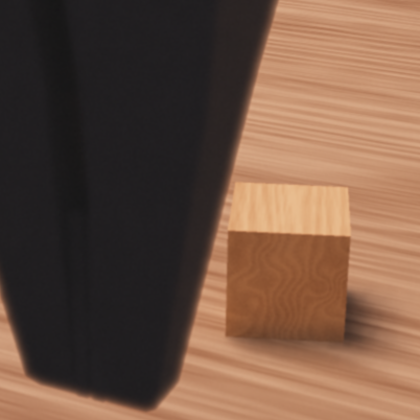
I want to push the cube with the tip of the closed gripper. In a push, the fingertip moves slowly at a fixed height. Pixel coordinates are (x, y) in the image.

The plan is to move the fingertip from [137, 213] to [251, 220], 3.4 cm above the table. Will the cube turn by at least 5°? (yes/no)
no
